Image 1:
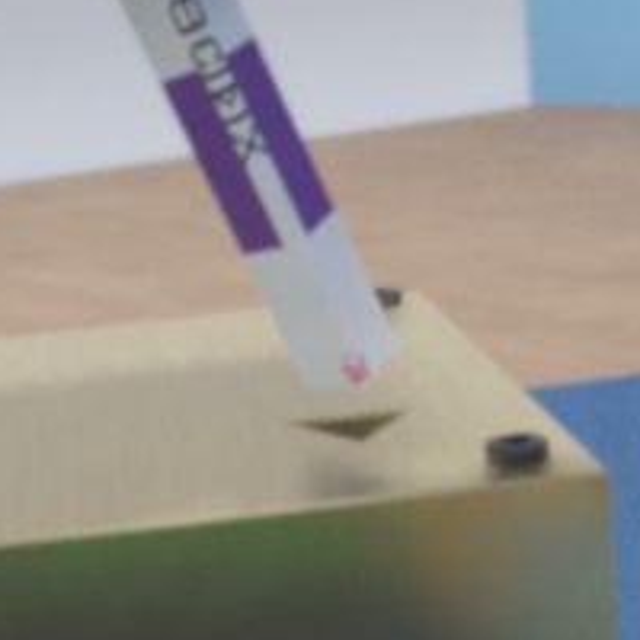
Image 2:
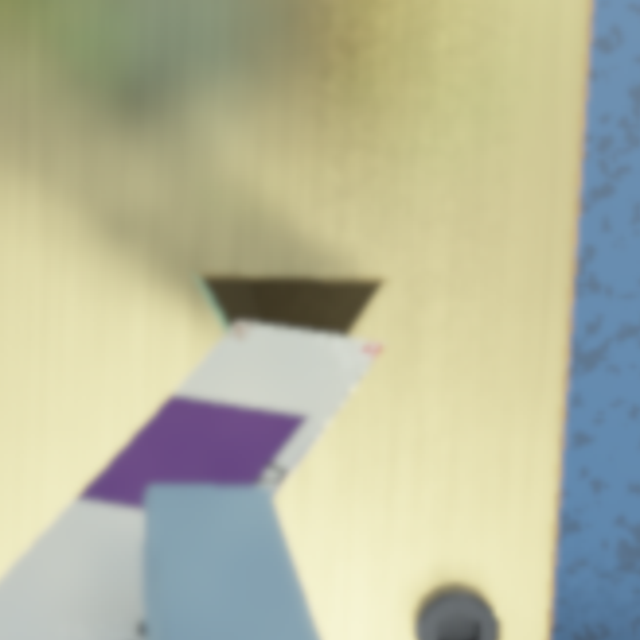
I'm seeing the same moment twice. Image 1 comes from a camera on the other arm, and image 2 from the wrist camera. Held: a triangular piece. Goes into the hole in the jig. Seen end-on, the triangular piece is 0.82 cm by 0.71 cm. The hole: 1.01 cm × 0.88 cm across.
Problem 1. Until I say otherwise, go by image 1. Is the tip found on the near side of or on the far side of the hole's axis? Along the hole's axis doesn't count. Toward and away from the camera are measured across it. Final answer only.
near side
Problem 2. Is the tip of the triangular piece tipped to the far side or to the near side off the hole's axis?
far side
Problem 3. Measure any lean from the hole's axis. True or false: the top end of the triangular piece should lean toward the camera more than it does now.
False
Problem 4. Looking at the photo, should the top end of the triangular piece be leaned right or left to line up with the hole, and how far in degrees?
Right, 20°
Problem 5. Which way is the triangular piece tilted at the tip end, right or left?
Right
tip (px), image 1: (357,373)
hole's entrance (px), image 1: (351,423)
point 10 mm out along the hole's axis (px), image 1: (341,301)
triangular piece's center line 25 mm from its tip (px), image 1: (219,84)
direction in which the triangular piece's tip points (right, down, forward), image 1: [0.43, 0.85, 0.30]
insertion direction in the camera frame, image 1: [0.09, 0.95, 0.29]
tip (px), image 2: (309,374)
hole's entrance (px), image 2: (290,331)
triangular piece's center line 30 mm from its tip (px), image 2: (135,587)
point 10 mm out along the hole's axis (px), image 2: (307,394)
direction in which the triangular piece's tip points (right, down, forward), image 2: [0.35, -0.18, 0.92]
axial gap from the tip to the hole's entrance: 4.3 mm
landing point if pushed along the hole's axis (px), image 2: (302,347)
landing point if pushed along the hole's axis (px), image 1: (361,425)
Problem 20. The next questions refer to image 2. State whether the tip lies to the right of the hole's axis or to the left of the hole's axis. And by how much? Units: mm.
right, 0.4 mm
